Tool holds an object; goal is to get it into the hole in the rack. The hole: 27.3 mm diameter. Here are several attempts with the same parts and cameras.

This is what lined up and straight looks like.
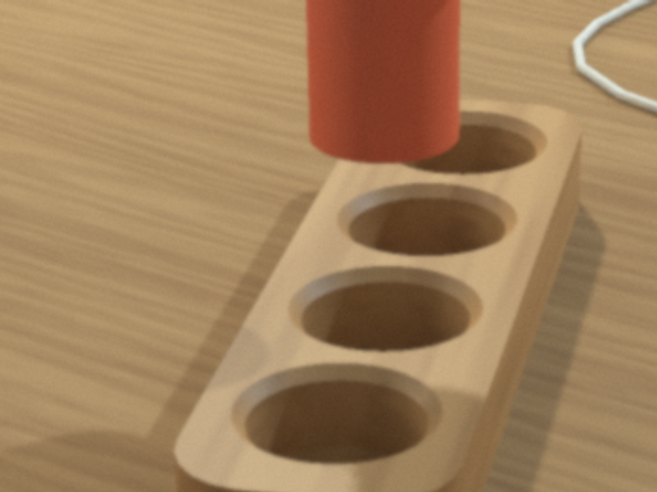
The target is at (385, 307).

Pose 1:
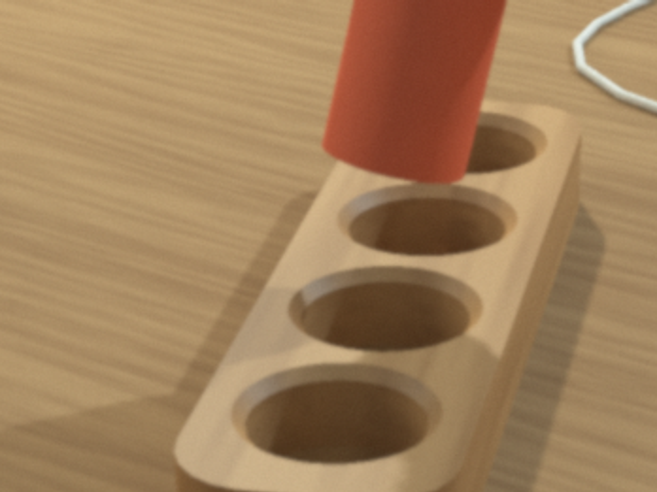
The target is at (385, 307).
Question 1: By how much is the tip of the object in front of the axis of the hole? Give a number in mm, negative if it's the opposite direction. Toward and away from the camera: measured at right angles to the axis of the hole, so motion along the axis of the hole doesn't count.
-7

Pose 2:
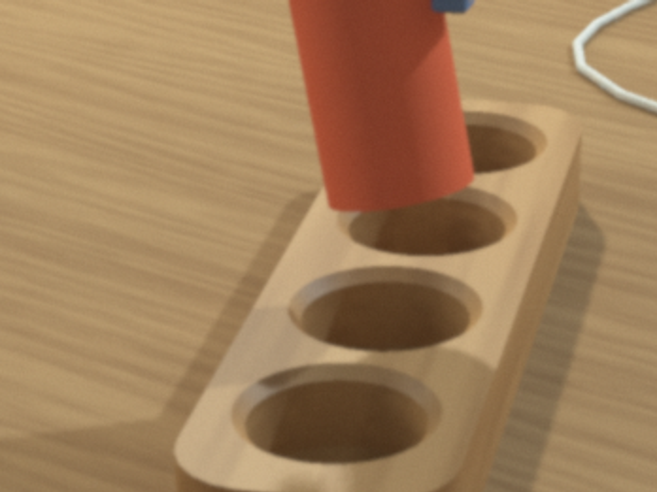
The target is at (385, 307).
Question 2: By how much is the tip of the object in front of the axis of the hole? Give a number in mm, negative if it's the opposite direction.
+1

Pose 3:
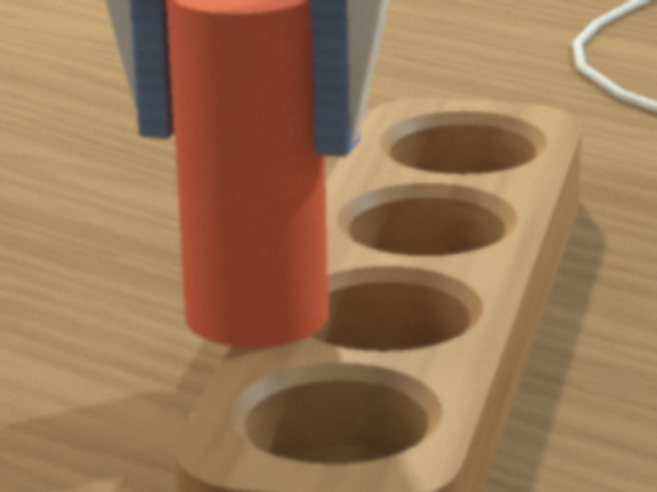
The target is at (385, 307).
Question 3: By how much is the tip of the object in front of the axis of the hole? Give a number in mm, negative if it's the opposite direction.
+2

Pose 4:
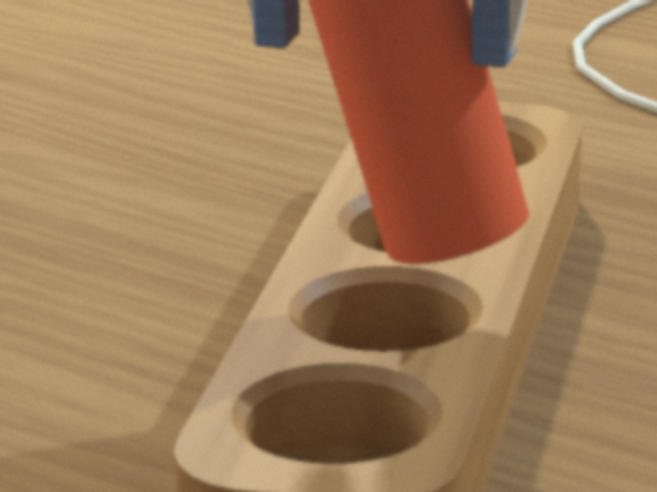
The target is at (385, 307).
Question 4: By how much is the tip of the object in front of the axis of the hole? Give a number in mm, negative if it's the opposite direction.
+3

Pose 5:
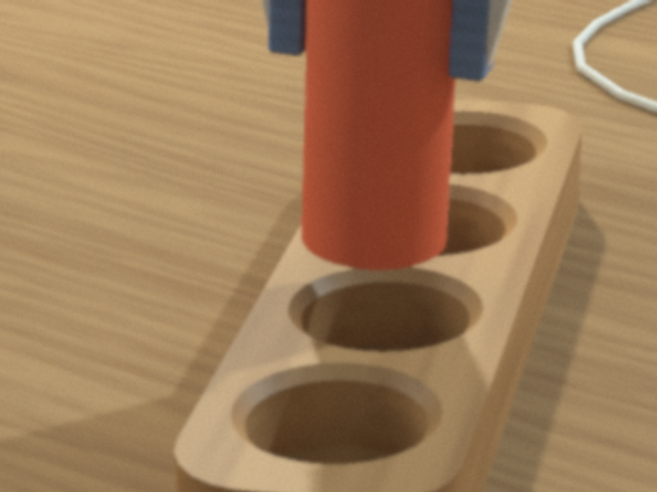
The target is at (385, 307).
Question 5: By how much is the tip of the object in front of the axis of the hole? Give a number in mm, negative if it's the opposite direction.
-3

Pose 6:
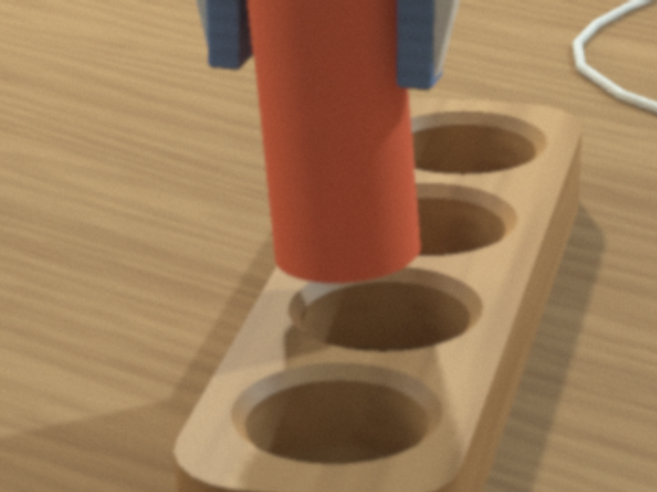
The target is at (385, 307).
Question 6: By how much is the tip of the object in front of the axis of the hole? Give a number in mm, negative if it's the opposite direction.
0
